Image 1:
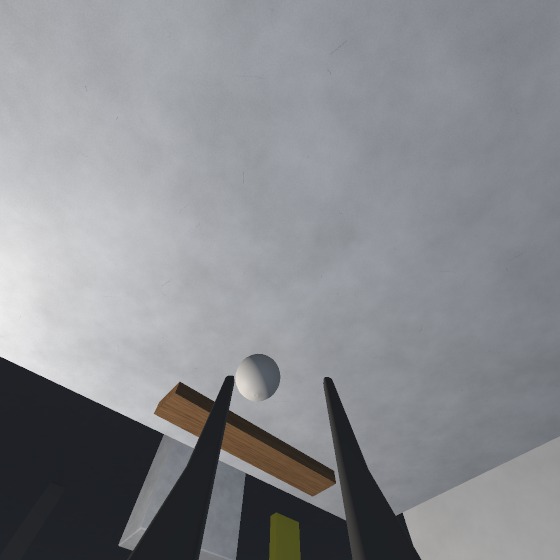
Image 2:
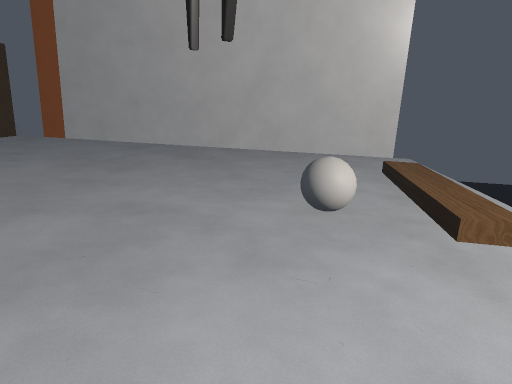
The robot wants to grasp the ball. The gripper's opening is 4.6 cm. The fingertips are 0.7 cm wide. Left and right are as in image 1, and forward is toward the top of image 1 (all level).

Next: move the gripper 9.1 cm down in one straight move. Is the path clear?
Yes.

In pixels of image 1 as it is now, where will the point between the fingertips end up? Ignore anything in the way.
[280, 293]

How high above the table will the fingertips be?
2.4 cm

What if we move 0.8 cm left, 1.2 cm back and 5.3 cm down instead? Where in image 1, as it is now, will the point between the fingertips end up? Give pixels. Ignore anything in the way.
[268, 334]

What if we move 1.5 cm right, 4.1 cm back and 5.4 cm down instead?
[300, 364]

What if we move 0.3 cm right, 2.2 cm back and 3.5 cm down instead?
[283, 363]

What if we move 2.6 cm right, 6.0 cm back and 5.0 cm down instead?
[313, 386]

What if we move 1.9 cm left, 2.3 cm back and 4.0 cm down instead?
[251, 359]

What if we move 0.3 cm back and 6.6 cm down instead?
[279, 314]

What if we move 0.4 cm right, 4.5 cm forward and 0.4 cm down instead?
[287, 300]

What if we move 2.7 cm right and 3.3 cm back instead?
[327, 422]
